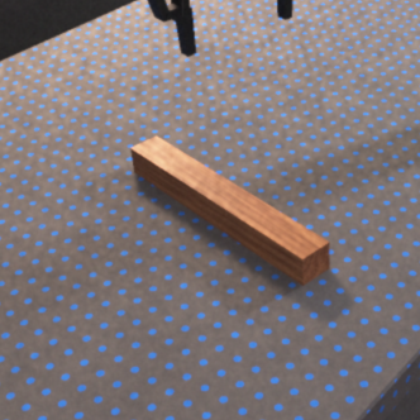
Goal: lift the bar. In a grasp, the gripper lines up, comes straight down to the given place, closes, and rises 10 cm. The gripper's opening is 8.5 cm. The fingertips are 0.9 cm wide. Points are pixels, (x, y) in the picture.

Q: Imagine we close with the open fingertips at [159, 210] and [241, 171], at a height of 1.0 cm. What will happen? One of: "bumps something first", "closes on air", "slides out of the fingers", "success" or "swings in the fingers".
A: success
